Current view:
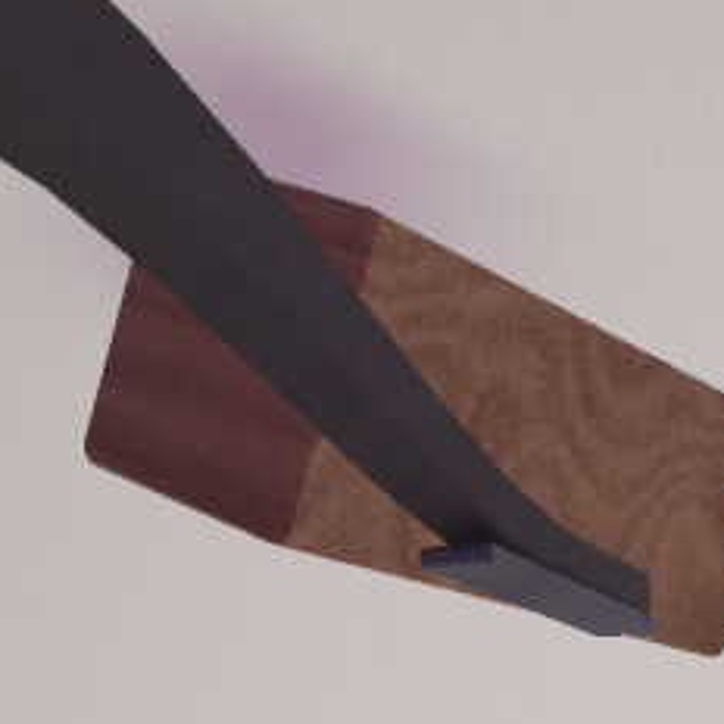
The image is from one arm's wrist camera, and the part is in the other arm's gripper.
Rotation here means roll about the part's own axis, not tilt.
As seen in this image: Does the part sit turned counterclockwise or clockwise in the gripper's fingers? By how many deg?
Clockwise, 9.5°
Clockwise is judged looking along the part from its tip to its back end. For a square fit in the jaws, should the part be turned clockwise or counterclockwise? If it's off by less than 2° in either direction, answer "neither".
Counterclockwise
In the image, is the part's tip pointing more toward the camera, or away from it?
Toward
